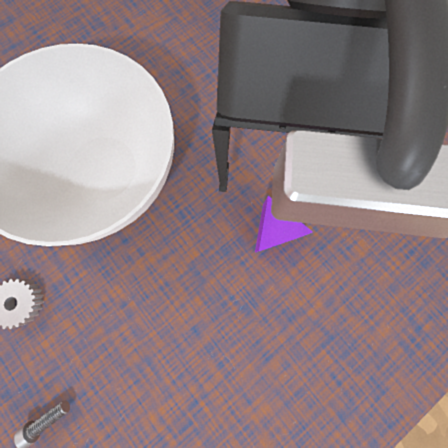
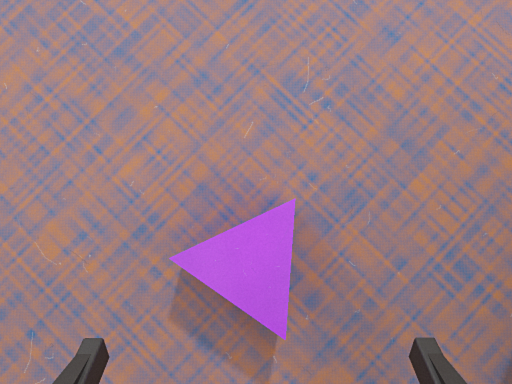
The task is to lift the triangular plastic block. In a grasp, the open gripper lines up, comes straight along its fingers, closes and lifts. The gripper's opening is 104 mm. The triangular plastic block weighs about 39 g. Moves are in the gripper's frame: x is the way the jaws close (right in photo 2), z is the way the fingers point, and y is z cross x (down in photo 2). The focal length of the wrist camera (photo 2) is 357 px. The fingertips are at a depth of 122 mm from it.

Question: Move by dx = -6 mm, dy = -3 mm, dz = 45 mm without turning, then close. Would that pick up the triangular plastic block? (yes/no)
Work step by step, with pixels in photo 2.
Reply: Open fingertips: [129, 255] and [361, 254]
Their height above the table: 14 mm
Way in: clear.
The fingers overlap it by 25 mm from their tips.
Width at the pads: 48 mm
Once gripped, the pads press on it head-on.
Weight: about 39 g
Center of mass: [250, 260]
The pads can hold that.
Answer: yes
